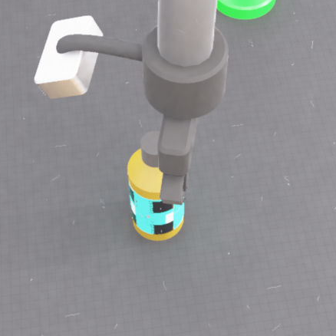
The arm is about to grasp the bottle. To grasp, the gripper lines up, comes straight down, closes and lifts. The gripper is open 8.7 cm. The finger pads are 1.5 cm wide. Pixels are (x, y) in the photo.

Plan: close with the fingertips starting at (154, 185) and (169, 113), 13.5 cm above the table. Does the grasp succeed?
Yes
